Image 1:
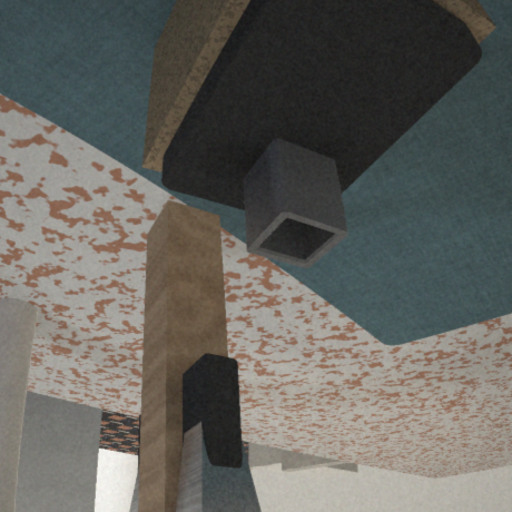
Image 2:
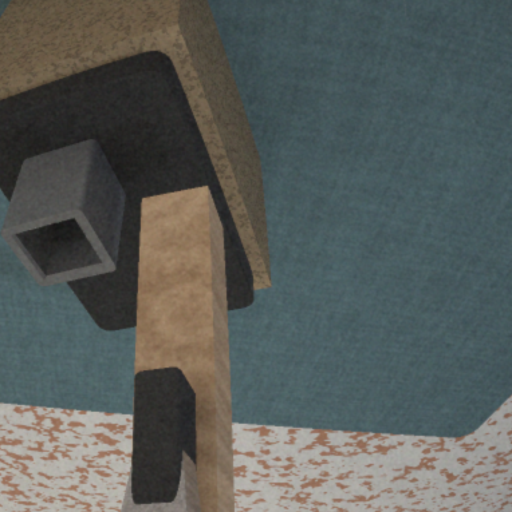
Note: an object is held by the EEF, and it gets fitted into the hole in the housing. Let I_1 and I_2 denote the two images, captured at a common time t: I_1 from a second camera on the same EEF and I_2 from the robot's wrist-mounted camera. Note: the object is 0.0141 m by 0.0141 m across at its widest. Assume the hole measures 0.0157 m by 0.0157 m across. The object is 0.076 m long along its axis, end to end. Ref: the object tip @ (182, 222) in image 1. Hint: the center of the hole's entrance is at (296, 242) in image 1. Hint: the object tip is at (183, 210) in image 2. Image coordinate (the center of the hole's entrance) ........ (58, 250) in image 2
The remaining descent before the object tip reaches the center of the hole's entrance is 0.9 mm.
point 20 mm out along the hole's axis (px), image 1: (302, 306)
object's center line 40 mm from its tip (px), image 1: (183, 361)
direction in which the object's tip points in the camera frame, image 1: [0.01, -0.89, 0.45]
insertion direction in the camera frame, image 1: [0.04, -0.93, 0.36]
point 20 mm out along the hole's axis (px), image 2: (44, 317)
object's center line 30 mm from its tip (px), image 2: (184, 330)
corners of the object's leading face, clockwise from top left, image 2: (146, 197), (204, 186), (218, 224), (164, 233)
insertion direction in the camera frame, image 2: [0.05, -0.84, 0.54]
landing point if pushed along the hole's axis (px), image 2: (183, 208)
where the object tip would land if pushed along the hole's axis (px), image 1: (182, 219)
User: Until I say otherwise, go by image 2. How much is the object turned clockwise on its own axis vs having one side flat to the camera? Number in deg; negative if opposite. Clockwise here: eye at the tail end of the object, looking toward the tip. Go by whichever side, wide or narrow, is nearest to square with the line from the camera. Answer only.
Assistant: -15
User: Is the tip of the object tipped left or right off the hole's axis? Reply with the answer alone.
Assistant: left
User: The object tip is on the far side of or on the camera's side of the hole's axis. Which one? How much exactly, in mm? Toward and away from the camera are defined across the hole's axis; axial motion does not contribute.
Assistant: camera's side, 18.7 mm
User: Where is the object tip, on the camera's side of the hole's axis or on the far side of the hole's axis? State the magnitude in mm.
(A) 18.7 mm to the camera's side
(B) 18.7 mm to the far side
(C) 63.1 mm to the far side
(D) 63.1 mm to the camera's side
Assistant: A
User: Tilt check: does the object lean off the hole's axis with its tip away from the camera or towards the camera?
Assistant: towards
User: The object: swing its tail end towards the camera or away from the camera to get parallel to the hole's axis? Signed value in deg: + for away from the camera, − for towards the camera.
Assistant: -5
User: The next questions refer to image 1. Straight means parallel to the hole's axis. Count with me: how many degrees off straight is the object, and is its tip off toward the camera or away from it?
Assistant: 5 degrees, away from the camera.
